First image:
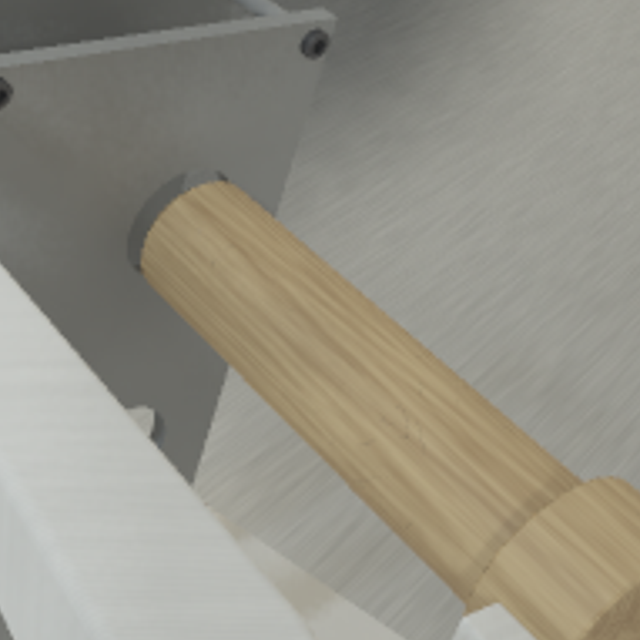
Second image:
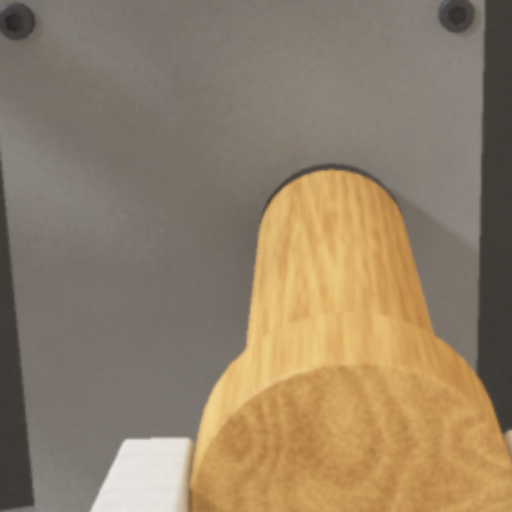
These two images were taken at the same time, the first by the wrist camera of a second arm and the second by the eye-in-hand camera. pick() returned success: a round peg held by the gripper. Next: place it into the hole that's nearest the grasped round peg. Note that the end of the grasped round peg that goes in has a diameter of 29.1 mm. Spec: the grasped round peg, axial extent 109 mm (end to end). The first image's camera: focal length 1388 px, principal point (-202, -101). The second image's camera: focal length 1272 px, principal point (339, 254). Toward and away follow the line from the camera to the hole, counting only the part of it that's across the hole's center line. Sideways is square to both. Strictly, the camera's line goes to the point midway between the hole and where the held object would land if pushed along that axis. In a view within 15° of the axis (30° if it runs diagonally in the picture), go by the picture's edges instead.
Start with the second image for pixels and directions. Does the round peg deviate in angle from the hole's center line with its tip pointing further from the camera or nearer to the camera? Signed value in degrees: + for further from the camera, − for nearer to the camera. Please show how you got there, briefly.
If it were straight, the round peg would be seen about 17° from end-on
It's seen about 17° from end-on
Its rear end leans 17 - 17 = 0°
=> 0
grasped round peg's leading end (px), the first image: (189, 231)
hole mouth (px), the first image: (180, 223)
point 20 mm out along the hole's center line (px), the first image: (240, 279)
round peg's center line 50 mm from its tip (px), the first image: (356, 387)
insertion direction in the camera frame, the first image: [-0.42, -0.41, 0.81]
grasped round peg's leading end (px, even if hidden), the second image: (332, 238)
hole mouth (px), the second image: (331, 234)
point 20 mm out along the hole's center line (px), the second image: (334, 266)
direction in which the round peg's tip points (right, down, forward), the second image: [-0.03, -0.31, 0.95]
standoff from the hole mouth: 3.0 mm
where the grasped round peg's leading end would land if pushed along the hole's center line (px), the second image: (331, 234)
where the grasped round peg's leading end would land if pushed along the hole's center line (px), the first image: (180, 223)
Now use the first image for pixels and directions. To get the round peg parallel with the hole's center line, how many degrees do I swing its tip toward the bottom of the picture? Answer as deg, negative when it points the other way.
0
